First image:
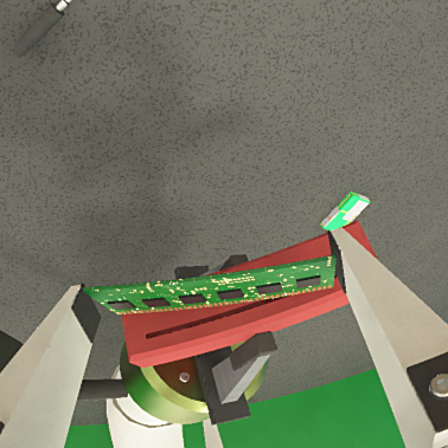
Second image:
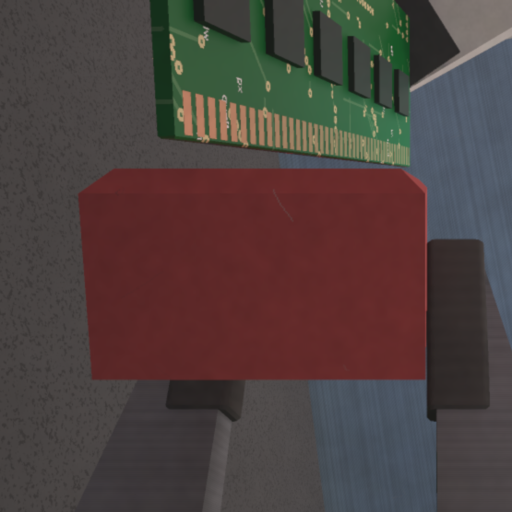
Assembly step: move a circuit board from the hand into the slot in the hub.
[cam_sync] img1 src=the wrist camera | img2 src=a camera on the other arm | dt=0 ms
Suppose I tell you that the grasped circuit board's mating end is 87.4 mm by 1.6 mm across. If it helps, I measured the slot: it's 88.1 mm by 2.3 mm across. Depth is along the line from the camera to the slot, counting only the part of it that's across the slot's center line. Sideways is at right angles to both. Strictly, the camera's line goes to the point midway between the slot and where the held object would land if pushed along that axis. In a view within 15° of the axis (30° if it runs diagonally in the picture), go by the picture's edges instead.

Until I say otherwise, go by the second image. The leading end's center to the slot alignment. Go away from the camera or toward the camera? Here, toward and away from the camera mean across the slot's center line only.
away
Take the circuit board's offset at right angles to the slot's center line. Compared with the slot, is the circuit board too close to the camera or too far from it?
Too close
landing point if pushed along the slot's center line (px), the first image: (222, 305)
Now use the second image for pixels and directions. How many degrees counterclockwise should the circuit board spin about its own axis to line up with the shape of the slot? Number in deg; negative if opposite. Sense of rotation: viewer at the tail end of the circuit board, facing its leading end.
11.0
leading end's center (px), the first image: (221, 303)
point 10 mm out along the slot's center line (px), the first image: (247, 299)
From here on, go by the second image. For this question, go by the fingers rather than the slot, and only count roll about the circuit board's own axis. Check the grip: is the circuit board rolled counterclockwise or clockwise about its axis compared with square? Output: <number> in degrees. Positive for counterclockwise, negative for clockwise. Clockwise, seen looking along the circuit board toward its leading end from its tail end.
-4.9
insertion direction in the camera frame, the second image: [0.00, 0.99, 0.14]
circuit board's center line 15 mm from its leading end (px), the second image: (337, 53)
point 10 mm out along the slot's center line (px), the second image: (373, 114)
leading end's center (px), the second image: (339, 159)
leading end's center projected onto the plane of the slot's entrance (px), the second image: (340, 175)
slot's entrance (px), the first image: (251, 306)
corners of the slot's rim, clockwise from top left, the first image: (148, 333), (351, 265), (354, 270), (149, 338)
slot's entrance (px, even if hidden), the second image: (374, 176)
